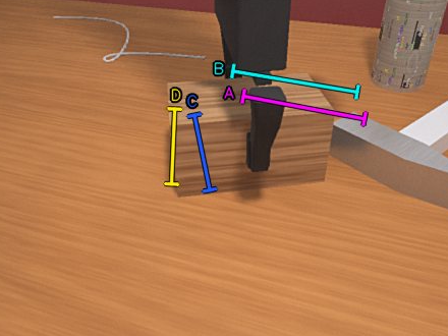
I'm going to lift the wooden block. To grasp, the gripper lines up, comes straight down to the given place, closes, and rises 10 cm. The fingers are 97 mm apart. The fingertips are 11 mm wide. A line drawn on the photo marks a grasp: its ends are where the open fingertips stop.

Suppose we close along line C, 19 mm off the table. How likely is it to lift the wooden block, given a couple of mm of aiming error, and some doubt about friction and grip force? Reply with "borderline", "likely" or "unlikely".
likely
